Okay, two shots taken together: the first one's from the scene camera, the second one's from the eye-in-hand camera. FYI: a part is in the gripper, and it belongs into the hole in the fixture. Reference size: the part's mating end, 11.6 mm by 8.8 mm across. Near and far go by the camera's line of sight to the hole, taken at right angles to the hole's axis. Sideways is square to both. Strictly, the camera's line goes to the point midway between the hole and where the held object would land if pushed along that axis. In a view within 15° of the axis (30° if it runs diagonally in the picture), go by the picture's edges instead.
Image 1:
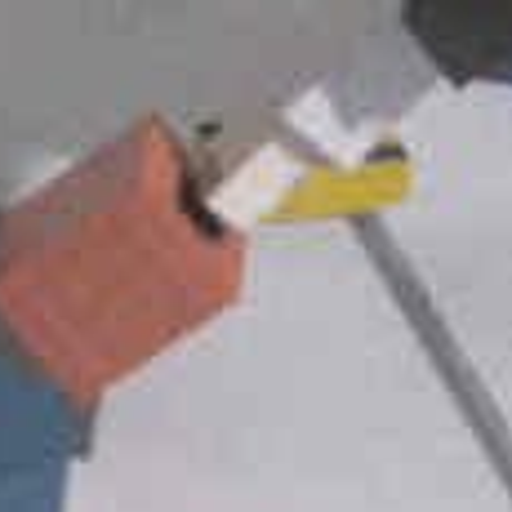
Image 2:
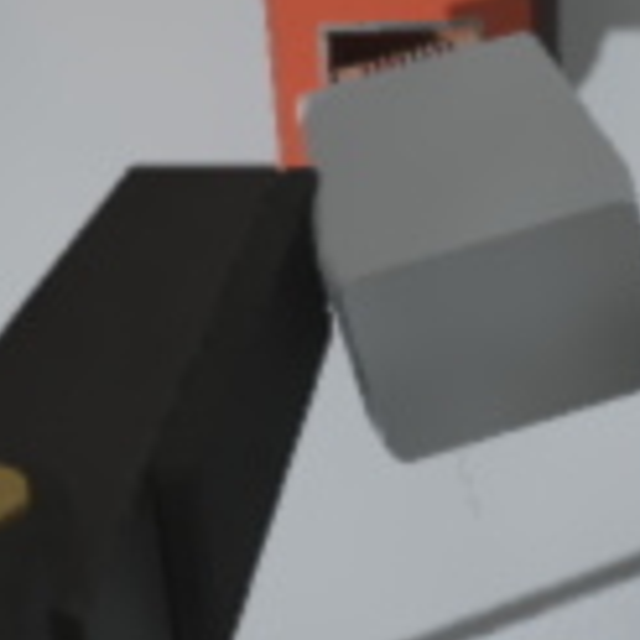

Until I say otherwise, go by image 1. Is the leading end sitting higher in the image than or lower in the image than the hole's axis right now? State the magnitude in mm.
lower, 1 mm

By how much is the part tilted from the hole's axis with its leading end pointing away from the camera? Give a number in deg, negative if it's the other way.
-5.2

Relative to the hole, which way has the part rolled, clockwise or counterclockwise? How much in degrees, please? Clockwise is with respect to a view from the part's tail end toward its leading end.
counterclockwise, 11.8°

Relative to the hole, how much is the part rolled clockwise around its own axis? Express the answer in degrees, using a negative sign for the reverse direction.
-11.8

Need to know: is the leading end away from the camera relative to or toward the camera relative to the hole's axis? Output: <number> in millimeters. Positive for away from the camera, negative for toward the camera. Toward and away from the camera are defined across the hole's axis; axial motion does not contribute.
1

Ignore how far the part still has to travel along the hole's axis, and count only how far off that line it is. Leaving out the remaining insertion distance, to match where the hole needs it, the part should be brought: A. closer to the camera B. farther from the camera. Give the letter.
A

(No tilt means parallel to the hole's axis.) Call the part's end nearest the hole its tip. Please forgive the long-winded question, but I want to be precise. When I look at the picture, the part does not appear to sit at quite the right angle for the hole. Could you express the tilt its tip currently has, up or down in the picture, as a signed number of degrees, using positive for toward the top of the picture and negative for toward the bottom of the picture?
-10.1°

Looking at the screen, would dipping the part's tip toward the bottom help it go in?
No
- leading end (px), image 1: [214, 197]
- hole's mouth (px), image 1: [195, 203]
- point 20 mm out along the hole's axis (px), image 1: [323, 116]
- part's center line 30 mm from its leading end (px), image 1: [386, 29]
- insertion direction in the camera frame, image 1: [-0.72, 0.45, 0.53]
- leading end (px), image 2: [416, 89]
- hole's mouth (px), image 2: [401, 68]
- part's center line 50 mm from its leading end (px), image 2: [501, 302]
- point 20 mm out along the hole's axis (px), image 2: [389, 169]
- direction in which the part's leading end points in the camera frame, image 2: [-0.22, -0.28, 0.93]
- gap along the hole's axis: 2 mm
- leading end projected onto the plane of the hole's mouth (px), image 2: [417, 80]
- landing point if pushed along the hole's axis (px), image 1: [201, 206]
